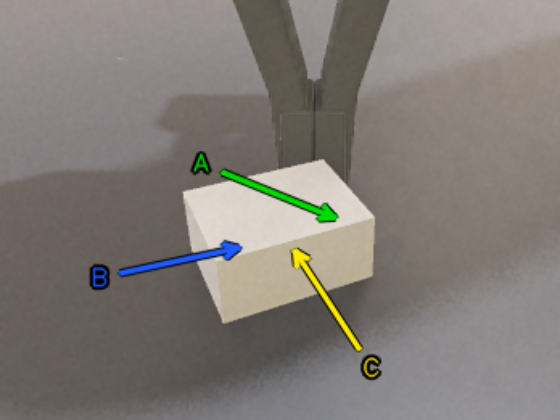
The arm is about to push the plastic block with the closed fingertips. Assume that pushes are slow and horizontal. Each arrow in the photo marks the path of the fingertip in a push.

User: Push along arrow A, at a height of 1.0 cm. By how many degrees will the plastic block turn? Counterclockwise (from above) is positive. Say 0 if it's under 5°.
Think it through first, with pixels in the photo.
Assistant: The push goes from (222, 172) to (334, 217).
In the photo, it goes mostly right.
The center of mass is at (277, 234).
The push's line passes above the center of mass.
Pushing right, above the center of mass, turns it clockwise.
Answer: -30
